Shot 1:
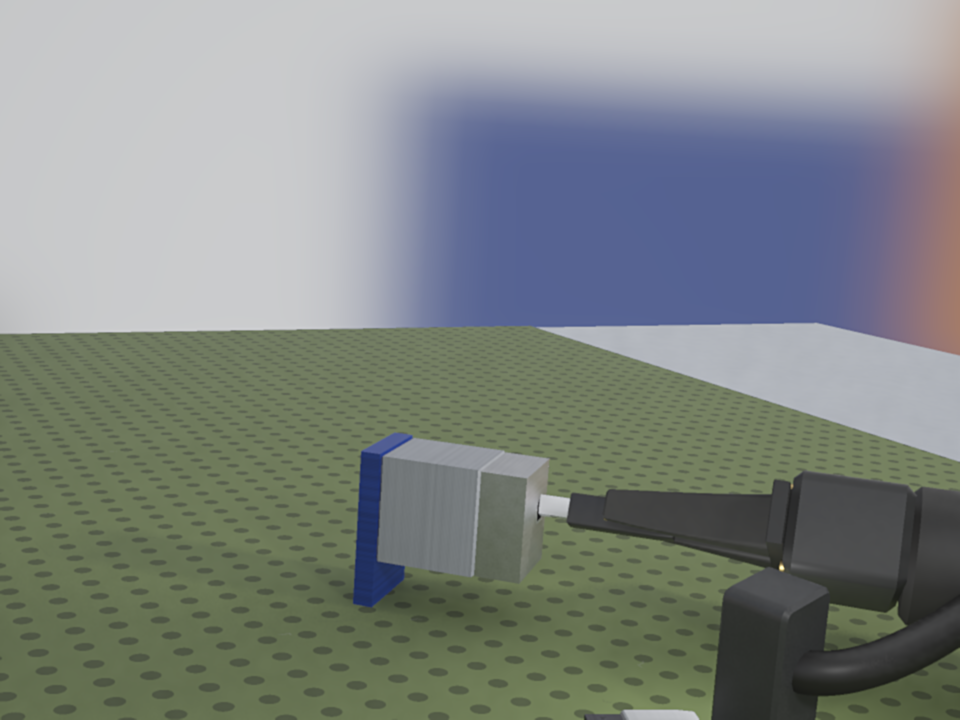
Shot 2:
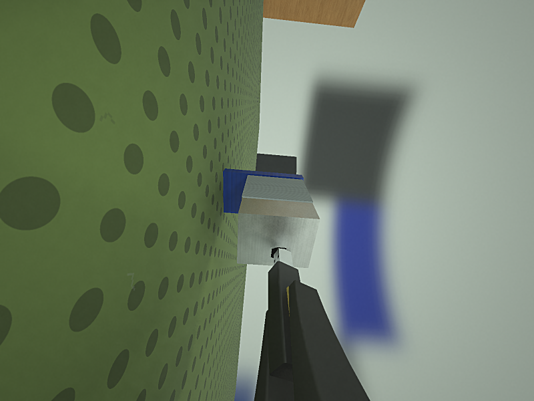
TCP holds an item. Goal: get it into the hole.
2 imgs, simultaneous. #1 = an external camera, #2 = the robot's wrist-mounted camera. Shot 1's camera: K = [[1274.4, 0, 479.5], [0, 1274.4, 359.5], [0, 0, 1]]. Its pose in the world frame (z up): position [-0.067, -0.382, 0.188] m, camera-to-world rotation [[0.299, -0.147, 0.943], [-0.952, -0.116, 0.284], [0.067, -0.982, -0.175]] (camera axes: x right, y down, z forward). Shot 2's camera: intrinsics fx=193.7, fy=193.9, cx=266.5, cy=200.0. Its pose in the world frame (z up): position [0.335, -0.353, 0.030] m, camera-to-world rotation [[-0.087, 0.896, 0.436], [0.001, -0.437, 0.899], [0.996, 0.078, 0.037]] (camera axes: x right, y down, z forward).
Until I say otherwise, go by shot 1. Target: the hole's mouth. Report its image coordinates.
(539, 509)
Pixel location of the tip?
(540, 505)
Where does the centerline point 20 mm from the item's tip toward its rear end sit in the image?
(590, 512)
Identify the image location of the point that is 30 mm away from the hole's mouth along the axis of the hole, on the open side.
(613, 521)
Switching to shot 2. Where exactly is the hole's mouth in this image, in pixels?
(278, 253)
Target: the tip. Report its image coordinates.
(281, 253)
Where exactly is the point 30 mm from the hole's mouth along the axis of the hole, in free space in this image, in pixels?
(282, 301)
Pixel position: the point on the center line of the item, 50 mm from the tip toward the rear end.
(291, 359)
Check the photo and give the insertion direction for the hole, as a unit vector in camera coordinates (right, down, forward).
[0.00, -0.44, 0.90]
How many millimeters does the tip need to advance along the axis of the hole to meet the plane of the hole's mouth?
0 mm
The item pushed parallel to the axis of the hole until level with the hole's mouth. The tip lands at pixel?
(281, 253)
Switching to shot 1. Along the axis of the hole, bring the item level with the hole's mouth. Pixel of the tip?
(540, 505)
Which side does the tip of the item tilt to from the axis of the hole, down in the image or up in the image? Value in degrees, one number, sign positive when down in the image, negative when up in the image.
0
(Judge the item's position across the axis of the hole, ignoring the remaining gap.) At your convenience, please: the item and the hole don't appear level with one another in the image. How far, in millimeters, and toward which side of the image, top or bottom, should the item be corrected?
Toward the bottom, 2 mm
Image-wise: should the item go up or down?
Down
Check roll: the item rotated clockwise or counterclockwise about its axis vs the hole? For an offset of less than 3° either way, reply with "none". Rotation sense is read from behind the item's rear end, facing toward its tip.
clockwise
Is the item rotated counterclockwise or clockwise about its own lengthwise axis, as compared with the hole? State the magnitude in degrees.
clockwise, 26°
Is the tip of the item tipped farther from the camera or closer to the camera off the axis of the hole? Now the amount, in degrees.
closer, 1°
